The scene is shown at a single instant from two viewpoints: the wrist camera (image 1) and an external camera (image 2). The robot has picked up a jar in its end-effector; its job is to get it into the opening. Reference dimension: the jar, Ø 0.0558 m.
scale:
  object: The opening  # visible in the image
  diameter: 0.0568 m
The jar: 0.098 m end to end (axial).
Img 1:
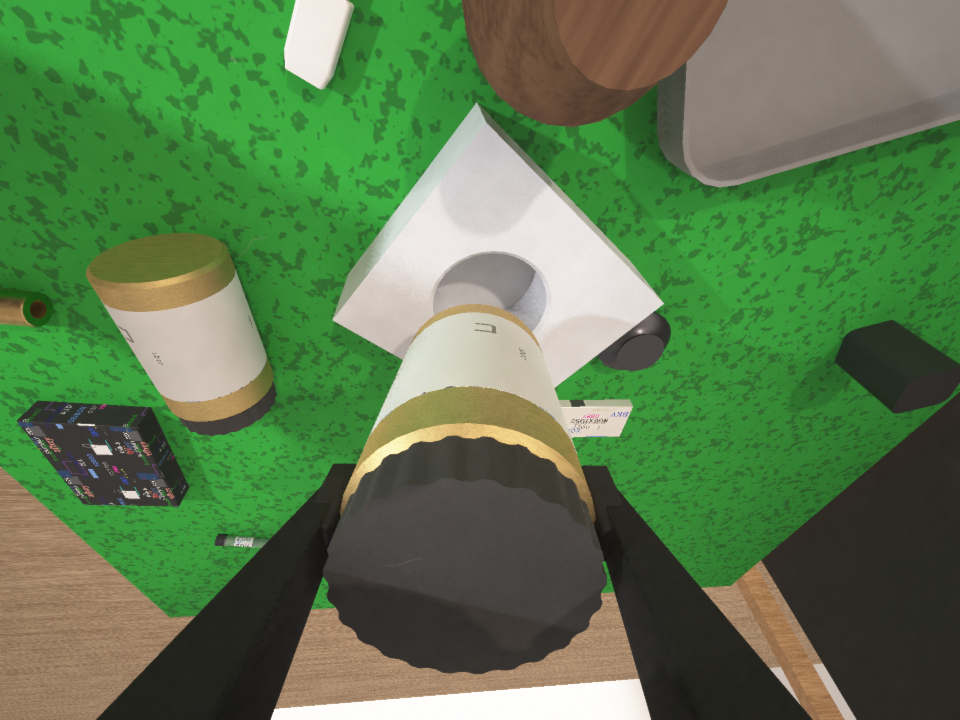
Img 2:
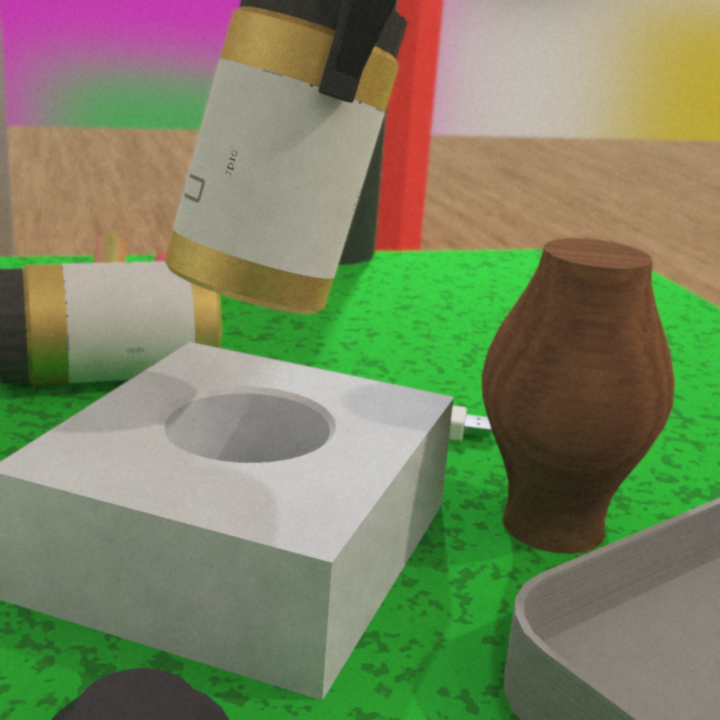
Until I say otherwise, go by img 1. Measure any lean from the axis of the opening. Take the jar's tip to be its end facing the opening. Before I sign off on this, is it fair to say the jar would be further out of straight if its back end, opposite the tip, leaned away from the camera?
No
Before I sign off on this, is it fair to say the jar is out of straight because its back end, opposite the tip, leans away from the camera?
No
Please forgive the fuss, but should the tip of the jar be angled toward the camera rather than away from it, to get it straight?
Yes
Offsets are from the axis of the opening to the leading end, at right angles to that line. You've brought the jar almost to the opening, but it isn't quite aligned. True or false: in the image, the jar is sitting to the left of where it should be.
True
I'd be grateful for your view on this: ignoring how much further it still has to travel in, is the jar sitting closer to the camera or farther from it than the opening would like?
closer
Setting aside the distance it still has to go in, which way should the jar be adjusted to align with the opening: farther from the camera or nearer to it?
Farther
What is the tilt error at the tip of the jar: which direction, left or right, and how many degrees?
Right, 3°
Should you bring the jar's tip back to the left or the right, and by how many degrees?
The left, 3°
